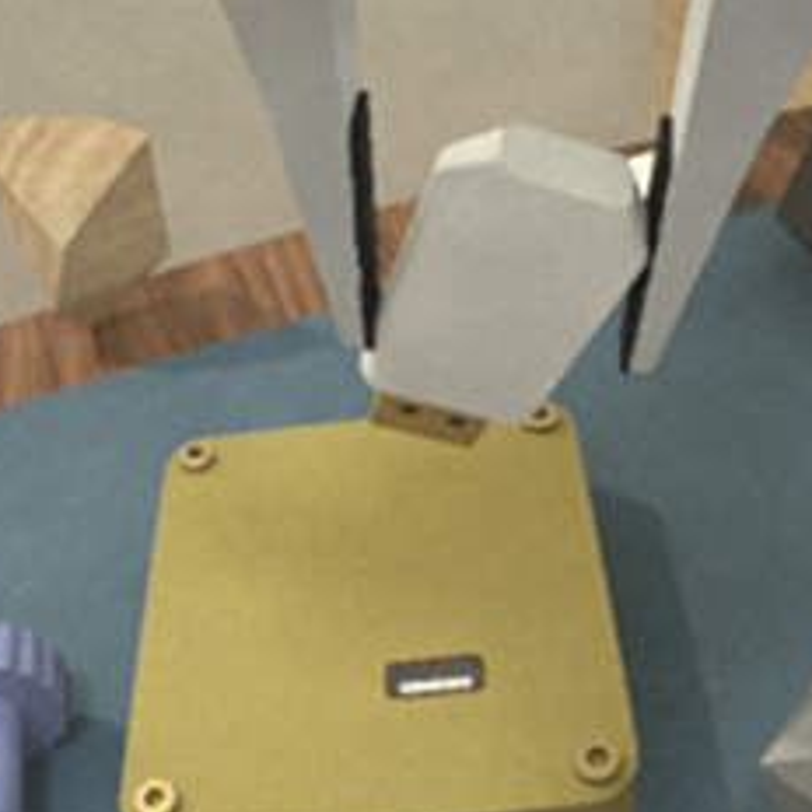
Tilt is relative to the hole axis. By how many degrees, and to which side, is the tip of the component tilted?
17° to the left
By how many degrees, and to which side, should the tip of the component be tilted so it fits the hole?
17° to the right
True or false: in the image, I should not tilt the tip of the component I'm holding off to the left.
True
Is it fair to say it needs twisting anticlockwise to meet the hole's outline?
Yes
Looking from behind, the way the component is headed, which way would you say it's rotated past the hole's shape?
Clockwise.
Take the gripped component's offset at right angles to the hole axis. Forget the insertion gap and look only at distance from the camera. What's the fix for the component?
Move it toward the camera.
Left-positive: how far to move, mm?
4 mm
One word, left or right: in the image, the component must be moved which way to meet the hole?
left
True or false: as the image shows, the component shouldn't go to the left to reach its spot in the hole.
False
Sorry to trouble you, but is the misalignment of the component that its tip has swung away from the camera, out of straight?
Yes
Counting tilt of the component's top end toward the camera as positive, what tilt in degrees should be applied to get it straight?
-26°
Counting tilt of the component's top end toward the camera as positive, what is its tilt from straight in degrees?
26°
